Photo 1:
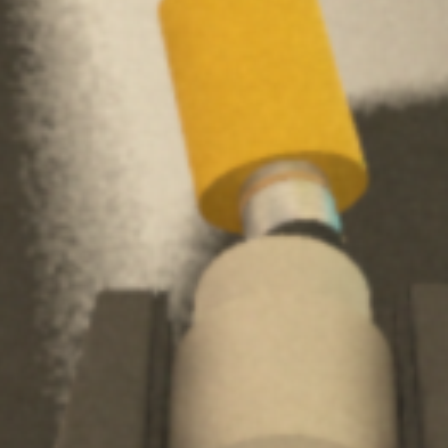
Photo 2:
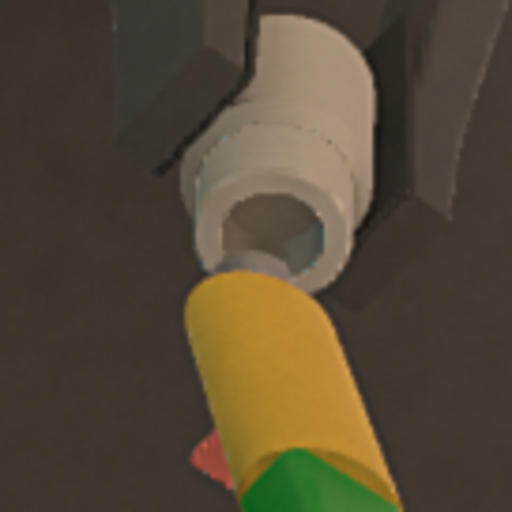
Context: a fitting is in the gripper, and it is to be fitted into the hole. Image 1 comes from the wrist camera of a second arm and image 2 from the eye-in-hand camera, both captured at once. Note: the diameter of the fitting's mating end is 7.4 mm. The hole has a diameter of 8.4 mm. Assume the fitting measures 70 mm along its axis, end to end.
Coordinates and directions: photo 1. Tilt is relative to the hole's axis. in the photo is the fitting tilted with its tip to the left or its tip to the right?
right
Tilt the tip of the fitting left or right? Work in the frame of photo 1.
Left
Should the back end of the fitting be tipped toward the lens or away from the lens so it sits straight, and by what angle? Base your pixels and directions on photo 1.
Away from the lens, 9.5°
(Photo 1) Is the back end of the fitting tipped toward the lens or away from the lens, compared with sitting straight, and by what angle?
Toward the lens, 9.5°
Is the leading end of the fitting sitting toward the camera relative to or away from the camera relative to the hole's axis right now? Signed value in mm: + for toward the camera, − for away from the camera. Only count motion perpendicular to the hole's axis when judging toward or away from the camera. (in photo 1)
-1.1
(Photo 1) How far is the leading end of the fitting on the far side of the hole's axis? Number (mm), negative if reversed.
1.1
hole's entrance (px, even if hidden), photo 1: (282, 300)
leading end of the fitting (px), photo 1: (297, 250)
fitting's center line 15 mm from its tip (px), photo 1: (263, 112)
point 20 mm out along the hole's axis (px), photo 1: (280, 139)
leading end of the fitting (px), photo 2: (247, 289)
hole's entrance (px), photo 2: (271, 237)
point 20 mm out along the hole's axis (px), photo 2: (260, 385)
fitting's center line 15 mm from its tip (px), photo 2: (284, 398)
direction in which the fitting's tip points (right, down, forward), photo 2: [-0.26, -0.46, 0.85]
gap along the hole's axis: 7.2 mm
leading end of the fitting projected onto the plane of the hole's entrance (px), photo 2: (251, 238)
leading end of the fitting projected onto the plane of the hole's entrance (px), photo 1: (298, 312)
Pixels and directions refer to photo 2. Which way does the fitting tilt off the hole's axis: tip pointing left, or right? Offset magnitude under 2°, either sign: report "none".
left
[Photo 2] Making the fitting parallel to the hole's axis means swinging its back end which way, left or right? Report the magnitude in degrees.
left, 13.3°
